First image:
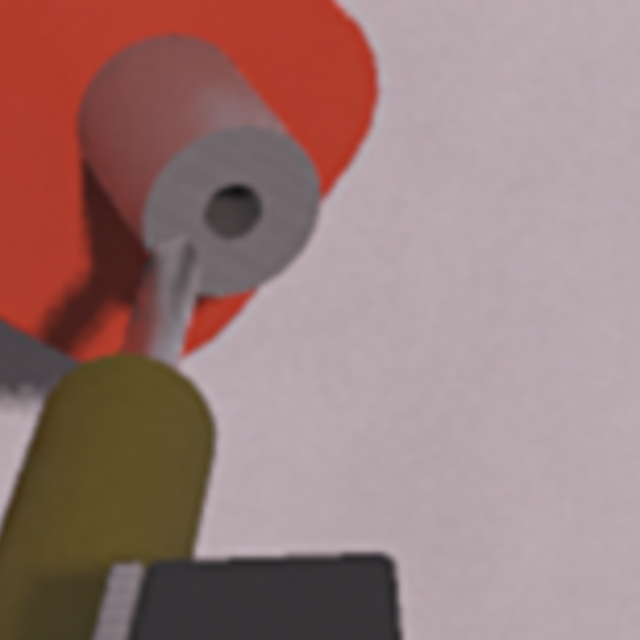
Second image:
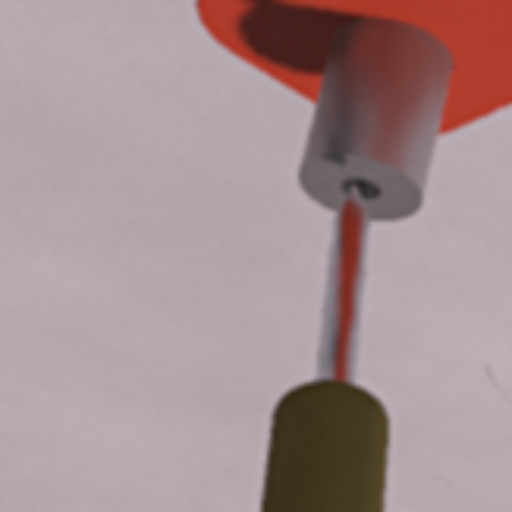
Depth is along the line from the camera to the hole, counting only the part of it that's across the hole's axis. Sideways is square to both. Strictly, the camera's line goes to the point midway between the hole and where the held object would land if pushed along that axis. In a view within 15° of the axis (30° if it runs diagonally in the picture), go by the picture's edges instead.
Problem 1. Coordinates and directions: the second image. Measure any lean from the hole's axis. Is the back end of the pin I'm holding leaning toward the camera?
Yes.

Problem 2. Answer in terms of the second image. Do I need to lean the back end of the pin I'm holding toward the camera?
No.

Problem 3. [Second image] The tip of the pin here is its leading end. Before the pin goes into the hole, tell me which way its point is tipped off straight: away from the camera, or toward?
Away

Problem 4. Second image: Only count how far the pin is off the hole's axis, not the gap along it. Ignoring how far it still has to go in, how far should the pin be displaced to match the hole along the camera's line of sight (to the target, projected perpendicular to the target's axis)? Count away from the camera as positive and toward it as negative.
+4 mm

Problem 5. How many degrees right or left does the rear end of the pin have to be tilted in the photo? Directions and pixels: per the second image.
5° left.

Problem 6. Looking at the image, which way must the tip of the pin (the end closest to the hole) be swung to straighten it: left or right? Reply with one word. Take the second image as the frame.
right

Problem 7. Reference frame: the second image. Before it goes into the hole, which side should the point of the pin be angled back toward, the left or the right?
It should be angled back toward the right.
